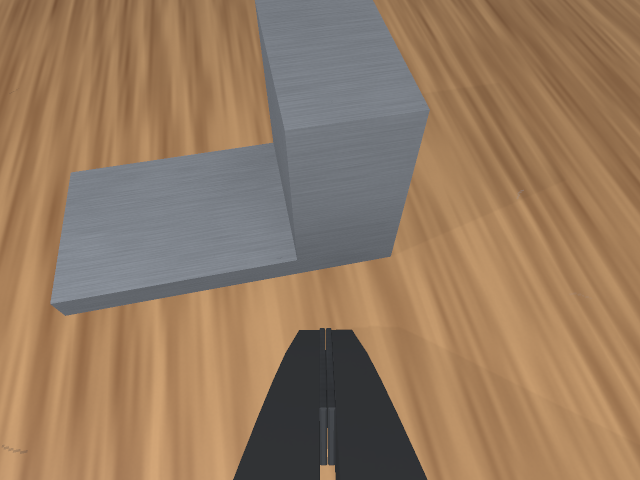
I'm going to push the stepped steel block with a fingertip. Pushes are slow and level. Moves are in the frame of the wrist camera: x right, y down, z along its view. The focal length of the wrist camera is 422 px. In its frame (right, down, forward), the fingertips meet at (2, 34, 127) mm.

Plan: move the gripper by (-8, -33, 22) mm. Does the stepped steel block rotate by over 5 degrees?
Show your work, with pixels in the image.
The push goes from (325, 351) to (301, 240).
In the image, it goes mostly up.
The center of mass is at (289, 162). Projected to the push's height, it's at (291, 193).
The push's line passes through the center of mass.
Pushing up, through the center of mass, slides it with almost no turn.
Answer: No

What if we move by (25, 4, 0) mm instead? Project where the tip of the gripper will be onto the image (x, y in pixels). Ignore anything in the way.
(409, 364)

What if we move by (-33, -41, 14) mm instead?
(225, 217)

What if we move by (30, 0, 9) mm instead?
(418, 344)
